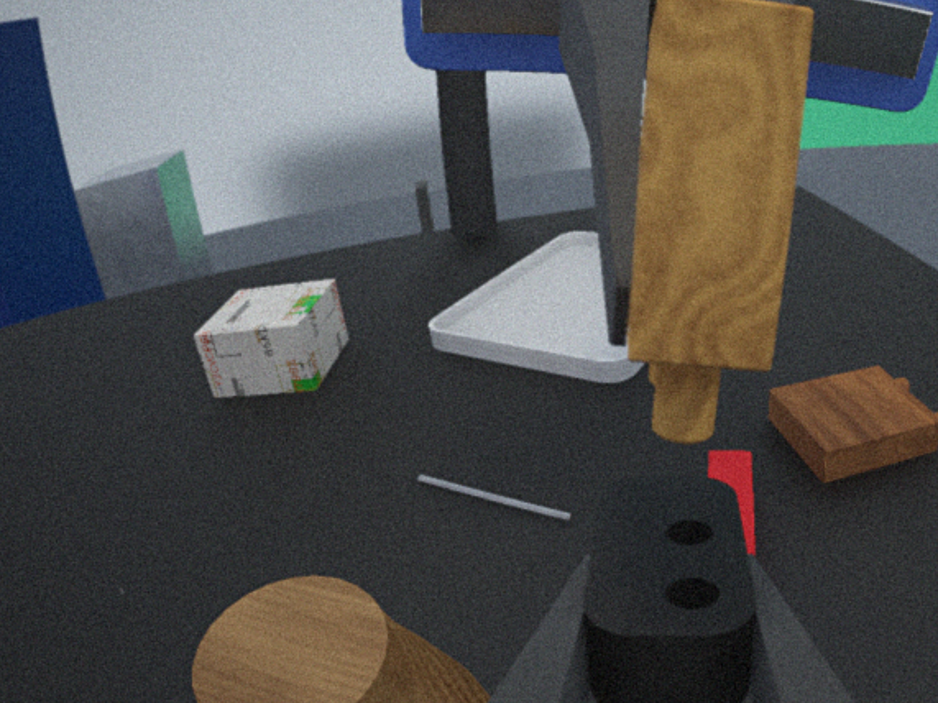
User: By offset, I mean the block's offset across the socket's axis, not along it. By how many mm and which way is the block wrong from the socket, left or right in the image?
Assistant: 1.8 mm left

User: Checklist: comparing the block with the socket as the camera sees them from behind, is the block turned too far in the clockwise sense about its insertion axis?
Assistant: No

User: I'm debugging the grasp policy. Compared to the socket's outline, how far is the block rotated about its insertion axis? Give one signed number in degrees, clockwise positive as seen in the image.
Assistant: -2°

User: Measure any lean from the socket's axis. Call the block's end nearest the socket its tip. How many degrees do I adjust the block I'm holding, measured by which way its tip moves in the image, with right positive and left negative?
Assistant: 6°

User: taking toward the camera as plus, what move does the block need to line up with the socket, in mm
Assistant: -6.4 mm

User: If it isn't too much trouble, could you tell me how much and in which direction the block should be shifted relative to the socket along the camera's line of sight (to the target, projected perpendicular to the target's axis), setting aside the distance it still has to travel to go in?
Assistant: 6.4 mm away from the camera

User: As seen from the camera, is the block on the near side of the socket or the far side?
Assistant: near
